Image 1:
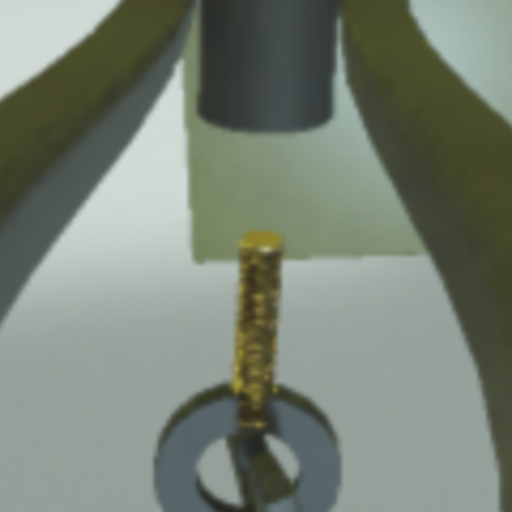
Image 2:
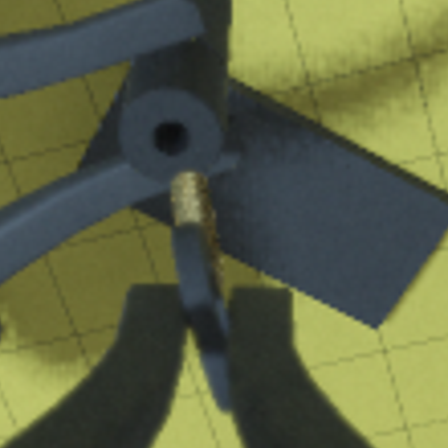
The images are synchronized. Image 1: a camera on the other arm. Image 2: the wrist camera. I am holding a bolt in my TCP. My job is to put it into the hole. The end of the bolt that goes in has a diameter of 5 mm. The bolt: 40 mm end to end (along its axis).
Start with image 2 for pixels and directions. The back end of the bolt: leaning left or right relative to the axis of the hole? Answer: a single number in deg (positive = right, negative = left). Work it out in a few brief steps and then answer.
Tip at (189, 186)
30 mm back along its center line: (210, 319)
If it were straight, that would be at (176, 321)
The difference has a component of 33.0 px right
At about 8.9 px/mm, that's 33.0 / 8.9 = 3.7 mm
Its back end leans asin(3.7 / 30) = 7° that way, so its tip points left
So: 7
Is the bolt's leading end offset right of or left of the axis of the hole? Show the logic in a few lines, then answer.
Tip at (189, 186), hole at (171, 138)
Gap along the axis ≈ 14.9 mm
Pushed straight in, it lands at (194, 132)
Its miss has a component of 22.3 px right
Scale that way ≈ 7.3 px/mm
Offset = 22.3 / 7.3 = 3.1 mm
So: Right
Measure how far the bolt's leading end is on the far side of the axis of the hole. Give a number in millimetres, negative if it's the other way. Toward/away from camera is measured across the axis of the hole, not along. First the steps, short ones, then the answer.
Image 2: tip at (189, 186), hole at (171, 138)
Image 1: tip at (262, 238), hole at (265, 116)
Let g be the gap along the axis, d the offset away from image 2's camera, and s the offset to the right in image 2
s ≈ 3.1 mm
In image 2 it looks 5.9 mm out along the axis: 0.47 g + 0.88 d - 0.01 s = 5.9
In image 1 it looks 13.4 mm out along the axis: 0.96 g + 0.1 d - 0.25 s = 13.4
Solving: g = 14.9 mm, d = -1.2 mm
So: -1.2
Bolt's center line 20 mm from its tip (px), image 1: (252, 397)
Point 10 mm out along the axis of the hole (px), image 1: (262, 206)
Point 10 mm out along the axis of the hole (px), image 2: (166, 174)
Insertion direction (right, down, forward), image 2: [-0.02, -0.57, 0.82]
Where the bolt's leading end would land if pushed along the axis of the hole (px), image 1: (266, 108)
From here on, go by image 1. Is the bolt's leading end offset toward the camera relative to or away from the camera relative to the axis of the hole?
Away
